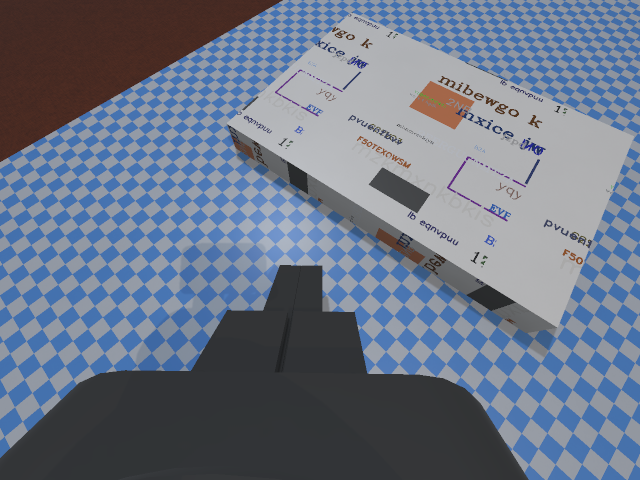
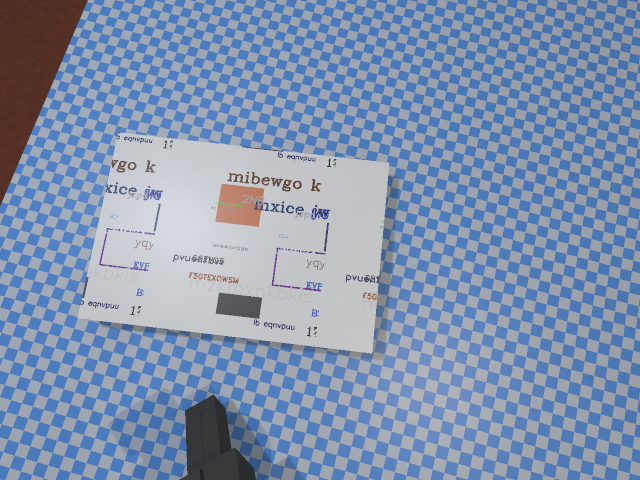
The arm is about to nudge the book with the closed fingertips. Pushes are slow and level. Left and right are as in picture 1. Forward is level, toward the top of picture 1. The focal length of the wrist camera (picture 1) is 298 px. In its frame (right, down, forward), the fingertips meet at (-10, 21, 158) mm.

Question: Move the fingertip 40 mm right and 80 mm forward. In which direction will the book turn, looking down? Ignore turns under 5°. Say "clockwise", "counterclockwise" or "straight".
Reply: clockwise
